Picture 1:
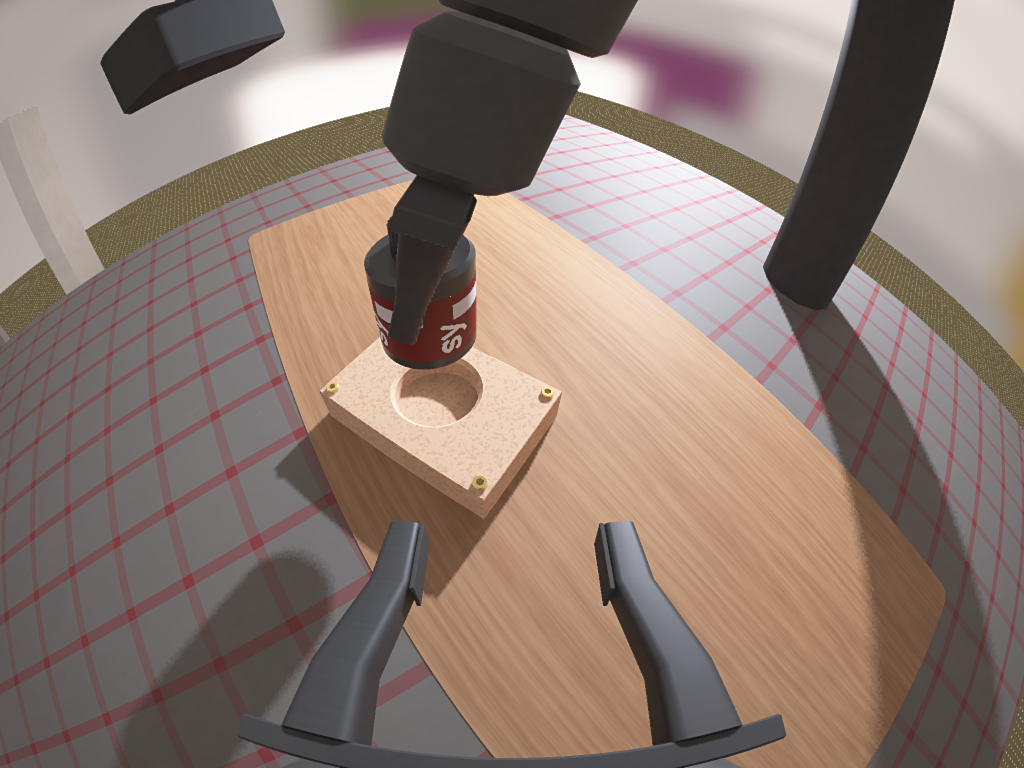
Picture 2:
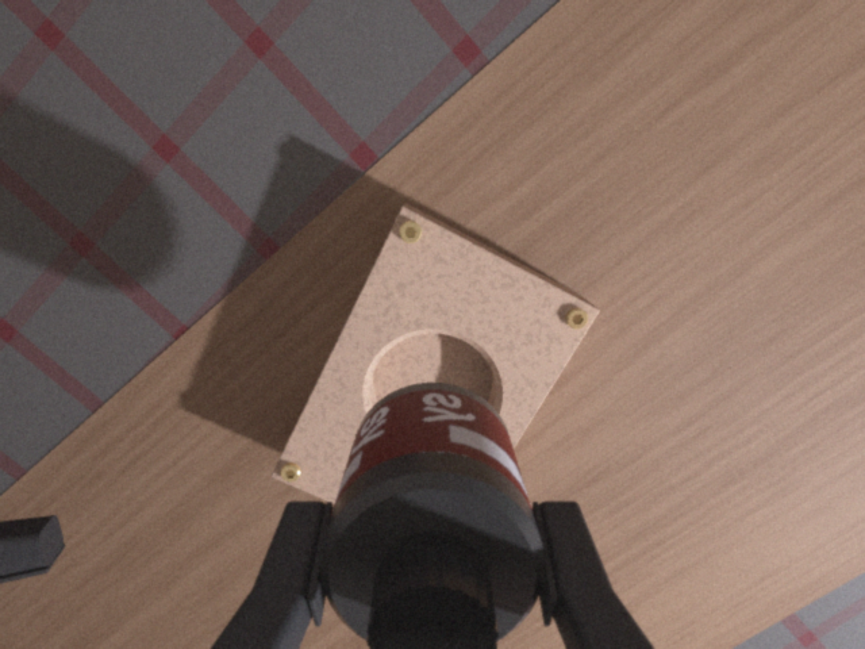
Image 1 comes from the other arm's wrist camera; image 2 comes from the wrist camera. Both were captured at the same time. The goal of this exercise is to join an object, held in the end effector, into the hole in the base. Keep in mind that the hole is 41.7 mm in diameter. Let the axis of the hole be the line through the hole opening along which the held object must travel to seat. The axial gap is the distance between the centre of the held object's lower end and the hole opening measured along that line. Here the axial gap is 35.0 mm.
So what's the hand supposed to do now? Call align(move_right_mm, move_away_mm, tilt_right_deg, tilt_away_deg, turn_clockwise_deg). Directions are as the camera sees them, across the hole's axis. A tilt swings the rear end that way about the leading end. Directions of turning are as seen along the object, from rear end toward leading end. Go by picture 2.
align(0.2, -0.1, 0, 0, 0)
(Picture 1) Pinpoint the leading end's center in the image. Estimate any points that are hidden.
(429, 336)
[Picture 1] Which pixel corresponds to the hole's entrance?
(436, 388)
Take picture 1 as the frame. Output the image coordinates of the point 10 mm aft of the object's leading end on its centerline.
(426, 319)
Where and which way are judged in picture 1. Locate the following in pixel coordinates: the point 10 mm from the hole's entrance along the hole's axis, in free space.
(434, 374)
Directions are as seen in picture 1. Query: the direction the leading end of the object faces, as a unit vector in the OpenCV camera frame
[-0.05, 0.63, 0.77]
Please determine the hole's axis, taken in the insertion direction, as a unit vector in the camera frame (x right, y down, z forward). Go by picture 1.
[-0.05, 0.63, 0.77]
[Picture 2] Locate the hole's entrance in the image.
(432, 396)
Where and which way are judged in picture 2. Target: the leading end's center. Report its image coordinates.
(432, 451)
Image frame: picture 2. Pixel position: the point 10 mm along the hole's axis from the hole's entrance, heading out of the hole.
(432, 409)
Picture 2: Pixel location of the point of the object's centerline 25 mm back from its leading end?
(432, 513)
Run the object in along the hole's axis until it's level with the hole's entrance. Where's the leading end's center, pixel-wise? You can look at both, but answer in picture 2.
(432, 396)
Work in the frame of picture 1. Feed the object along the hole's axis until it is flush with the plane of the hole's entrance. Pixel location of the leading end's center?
(436, 388)
